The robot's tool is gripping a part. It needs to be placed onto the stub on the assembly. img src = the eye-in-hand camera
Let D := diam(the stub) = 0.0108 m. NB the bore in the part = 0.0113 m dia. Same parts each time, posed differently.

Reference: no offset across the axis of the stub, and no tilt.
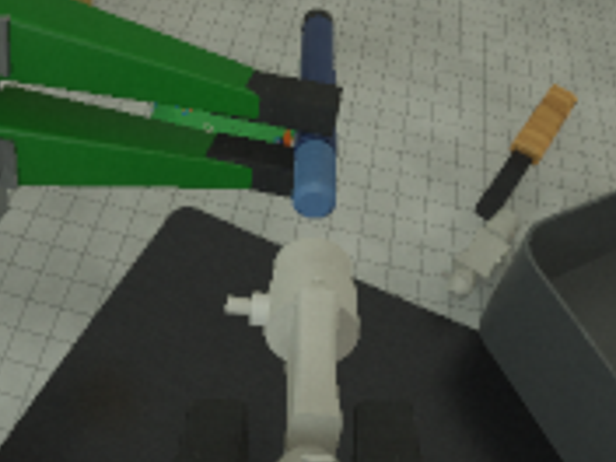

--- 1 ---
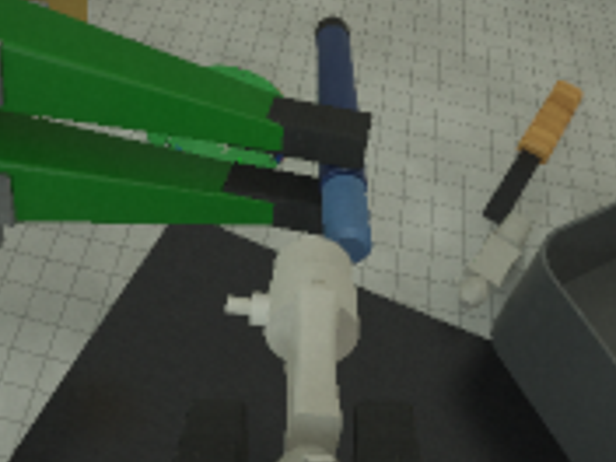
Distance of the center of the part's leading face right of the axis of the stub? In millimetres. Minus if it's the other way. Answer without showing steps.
-7.9
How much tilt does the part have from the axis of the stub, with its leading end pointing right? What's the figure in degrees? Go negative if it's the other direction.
1.2
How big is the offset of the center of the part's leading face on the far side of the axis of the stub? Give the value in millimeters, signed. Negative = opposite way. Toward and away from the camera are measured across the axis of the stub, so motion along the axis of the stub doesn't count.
1.1
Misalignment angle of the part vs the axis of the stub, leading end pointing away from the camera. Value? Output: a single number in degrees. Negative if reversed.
1.4

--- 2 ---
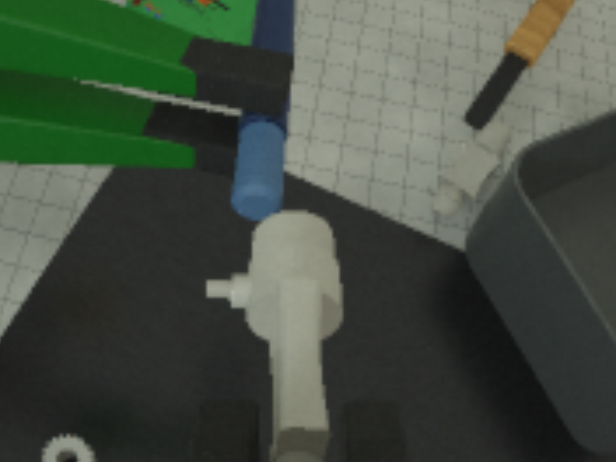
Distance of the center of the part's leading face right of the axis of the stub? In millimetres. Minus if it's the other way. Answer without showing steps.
8.2
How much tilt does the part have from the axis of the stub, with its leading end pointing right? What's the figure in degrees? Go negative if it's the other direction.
-2.5
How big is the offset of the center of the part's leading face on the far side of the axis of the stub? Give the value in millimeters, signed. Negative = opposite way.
2.9
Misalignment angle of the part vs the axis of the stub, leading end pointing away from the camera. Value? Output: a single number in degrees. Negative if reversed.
0.3

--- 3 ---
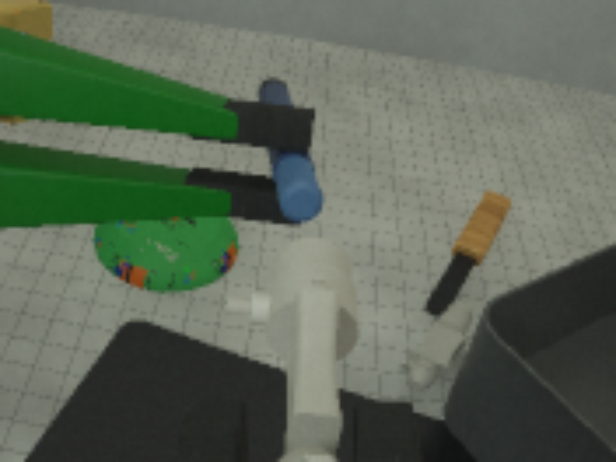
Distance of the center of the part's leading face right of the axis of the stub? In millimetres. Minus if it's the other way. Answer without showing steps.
-1.2
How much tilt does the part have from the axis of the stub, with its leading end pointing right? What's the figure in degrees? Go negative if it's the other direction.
9.6
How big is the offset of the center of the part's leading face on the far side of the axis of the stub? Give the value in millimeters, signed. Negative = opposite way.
5.0
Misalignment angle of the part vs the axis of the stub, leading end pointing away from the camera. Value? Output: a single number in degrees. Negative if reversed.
-11.4

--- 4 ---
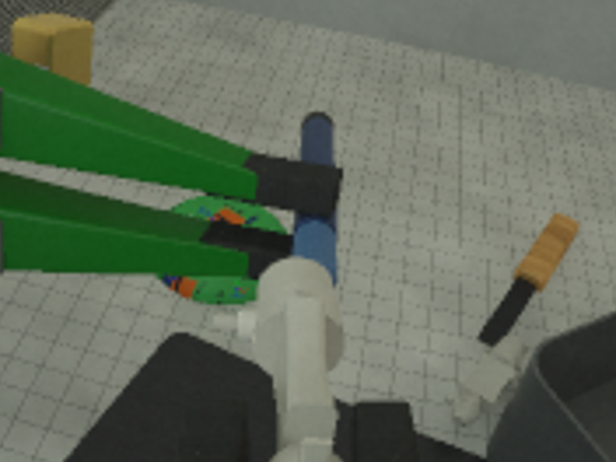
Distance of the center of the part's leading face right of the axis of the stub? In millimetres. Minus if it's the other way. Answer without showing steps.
-4.0
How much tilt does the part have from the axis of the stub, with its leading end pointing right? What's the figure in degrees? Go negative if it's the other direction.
-3.6
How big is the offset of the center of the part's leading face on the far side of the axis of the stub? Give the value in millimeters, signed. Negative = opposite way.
-0.9
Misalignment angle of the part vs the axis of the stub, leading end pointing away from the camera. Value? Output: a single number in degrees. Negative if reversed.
-4.3

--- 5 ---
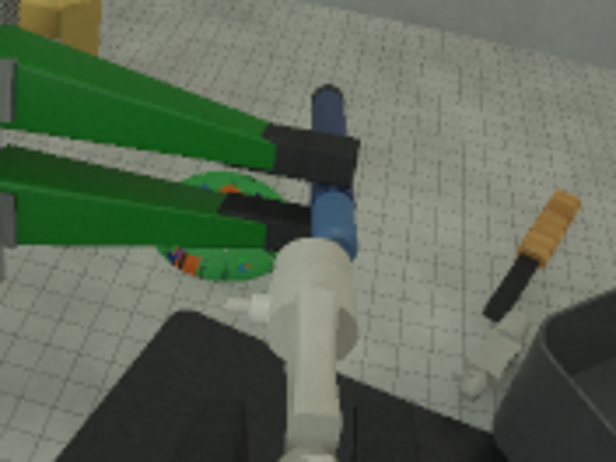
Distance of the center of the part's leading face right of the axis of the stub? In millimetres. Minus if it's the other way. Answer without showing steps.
-5.0
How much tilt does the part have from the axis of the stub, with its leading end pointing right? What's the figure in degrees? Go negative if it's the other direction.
0.8
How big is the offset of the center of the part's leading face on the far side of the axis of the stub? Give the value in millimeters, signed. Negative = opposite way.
-0.7
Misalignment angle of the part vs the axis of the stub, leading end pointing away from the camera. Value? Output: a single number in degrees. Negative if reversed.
-10.2

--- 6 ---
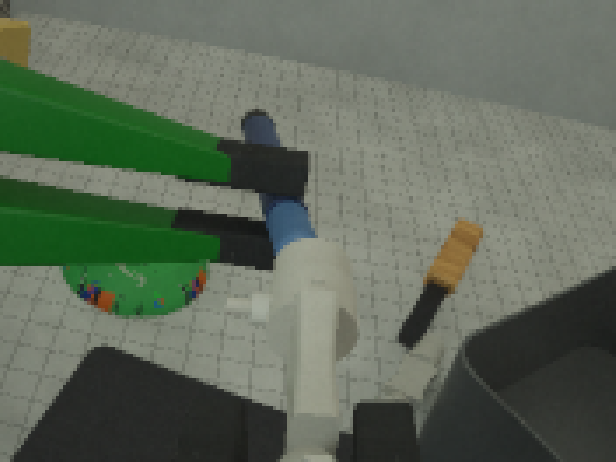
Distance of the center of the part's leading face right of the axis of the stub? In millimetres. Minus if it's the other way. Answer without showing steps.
2.0
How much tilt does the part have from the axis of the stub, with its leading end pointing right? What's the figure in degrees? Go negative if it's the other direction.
12.6
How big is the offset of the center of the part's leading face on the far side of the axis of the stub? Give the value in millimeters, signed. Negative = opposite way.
-2.4
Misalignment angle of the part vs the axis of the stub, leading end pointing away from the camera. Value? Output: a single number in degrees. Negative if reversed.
-10.7

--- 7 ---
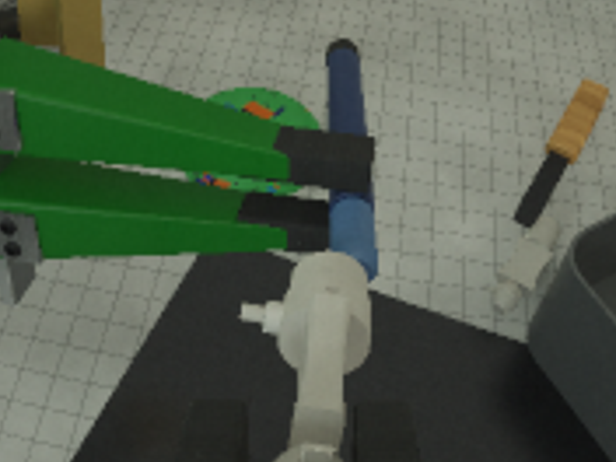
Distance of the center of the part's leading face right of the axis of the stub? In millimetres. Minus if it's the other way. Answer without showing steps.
-5.9
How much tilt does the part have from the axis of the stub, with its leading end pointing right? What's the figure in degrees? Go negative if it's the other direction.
3.6
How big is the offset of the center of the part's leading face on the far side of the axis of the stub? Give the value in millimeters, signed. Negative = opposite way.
-2.8
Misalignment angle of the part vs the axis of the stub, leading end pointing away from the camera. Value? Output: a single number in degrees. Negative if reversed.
5.7
